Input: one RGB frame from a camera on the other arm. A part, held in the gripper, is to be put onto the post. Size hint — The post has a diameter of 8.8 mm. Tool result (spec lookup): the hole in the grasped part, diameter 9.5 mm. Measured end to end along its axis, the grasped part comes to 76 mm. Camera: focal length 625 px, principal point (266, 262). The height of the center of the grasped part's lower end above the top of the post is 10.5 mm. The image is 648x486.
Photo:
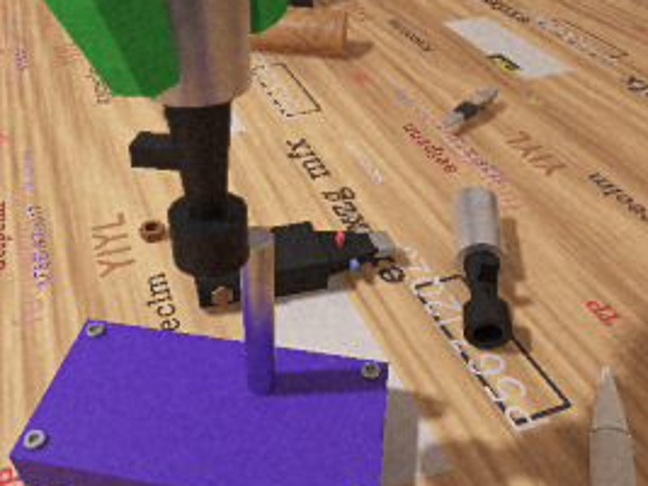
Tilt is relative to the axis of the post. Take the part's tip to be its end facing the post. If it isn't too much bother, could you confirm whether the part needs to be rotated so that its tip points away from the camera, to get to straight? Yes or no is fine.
Yes

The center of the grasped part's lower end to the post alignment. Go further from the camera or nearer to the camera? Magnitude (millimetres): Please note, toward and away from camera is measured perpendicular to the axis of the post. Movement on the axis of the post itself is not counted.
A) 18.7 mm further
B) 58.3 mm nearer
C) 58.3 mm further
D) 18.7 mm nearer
A

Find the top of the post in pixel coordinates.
(255, 235)

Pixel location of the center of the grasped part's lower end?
(211, 255)

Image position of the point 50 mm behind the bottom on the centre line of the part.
(189, 7)

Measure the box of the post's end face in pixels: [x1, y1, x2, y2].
[240, 225, 270, 245]

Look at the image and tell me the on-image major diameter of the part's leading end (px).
77 px

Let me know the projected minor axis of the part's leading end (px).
46 px

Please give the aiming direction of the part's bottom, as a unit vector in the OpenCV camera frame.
[0.02, 0.79, 0.62]

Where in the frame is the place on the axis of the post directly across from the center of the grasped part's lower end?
(254, 200)

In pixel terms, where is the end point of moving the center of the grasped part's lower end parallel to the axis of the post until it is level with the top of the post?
(215, 291)
